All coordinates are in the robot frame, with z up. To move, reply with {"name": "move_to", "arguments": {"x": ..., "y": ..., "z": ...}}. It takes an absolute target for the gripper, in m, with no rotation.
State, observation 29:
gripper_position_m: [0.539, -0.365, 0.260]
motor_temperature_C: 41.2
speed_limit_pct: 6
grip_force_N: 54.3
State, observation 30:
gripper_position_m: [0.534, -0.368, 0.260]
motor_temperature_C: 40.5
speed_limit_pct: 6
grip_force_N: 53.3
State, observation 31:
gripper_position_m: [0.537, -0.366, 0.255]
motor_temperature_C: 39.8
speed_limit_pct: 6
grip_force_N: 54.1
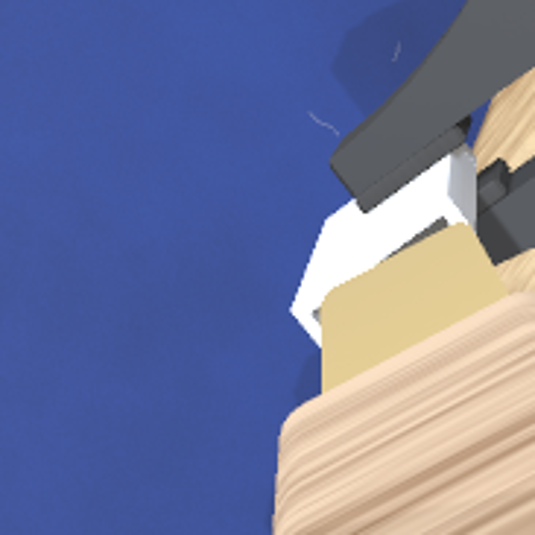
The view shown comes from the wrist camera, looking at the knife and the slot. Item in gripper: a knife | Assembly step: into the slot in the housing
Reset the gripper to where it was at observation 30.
{"name": "move_to", "arguments": {"x": 0.534, "y": -0.368, "z": 0.260}}
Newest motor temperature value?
39.8 C
